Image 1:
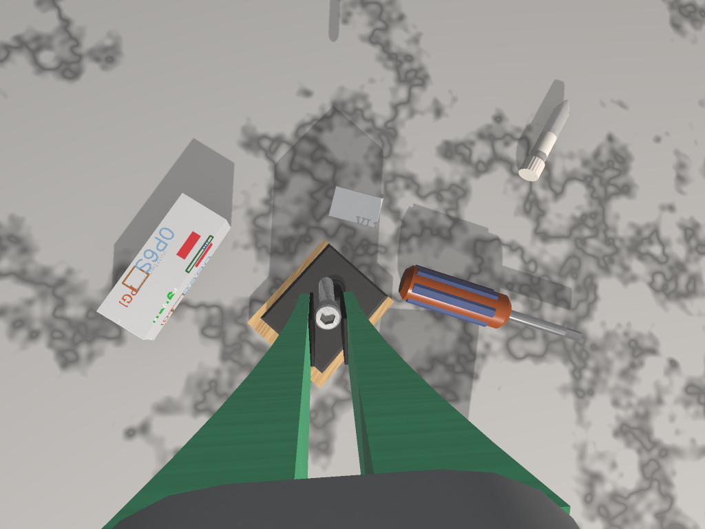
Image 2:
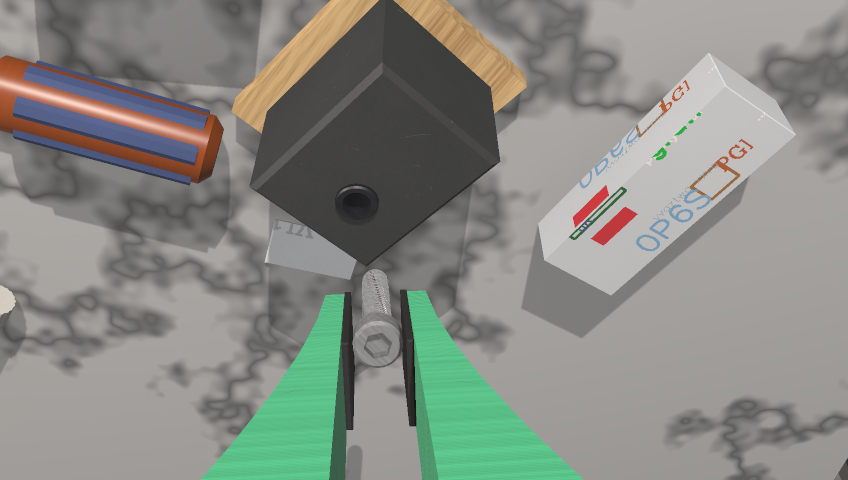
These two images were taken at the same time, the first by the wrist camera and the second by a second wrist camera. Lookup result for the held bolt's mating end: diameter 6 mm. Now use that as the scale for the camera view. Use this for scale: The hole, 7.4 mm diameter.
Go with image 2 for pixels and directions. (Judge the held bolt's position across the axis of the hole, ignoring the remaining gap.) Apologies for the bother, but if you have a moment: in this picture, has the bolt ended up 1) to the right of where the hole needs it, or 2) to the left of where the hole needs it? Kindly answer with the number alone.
1
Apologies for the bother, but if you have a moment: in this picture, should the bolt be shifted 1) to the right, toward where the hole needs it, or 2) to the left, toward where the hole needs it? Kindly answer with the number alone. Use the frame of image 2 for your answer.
2
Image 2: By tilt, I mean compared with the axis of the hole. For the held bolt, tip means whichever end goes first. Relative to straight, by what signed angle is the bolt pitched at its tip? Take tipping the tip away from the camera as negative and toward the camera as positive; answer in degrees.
-26°
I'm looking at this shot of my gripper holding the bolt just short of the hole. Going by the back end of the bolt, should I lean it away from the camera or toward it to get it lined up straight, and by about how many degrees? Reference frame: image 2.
Away from the camera, 26°
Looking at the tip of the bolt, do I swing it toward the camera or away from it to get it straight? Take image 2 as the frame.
Toward
